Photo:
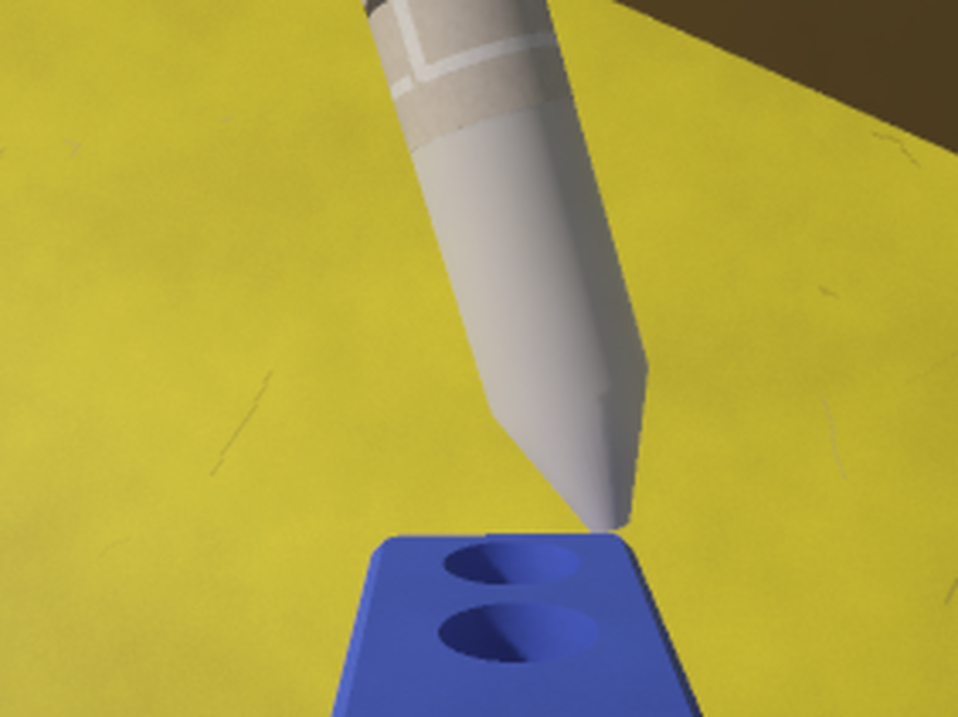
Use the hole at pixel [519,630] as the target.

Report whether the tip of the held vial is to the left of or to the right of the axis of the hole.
Right
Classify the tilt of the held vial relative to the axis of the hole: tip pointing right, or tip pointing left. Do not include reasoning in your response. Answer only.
Right
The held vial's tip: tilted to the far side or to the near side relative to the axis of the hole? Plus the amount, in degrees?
Near side, 4°
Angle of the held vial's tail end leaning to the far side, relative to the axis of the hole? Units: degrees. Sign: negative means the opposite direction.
4
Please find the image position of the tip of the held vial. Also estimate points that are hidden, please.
(610, 527)
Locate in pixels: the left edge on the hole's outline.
(438, 629)
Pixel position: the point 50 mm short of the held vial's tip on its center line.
(464, 34)
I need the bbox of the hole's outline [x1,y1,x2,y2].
[438, 602, 599, 662]
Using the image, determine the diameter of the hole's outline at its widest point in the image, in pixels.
161 px
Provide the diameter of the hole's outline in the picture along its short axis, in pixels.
60 px
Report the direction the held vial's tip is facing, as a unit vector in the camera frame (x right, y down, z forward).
[0.30, 0.93, 0.21]
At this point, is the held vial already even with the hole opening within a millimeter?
No
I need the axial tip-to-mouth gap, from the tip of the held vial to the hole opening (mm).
12 mm
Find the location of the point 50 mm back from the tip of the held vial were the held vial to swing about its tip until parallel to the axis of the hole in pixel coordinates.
(620, 2)
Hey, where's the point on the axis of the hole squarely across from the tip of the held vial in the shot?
(518, 524)
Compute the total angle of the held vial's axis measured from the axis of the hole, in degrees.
17°
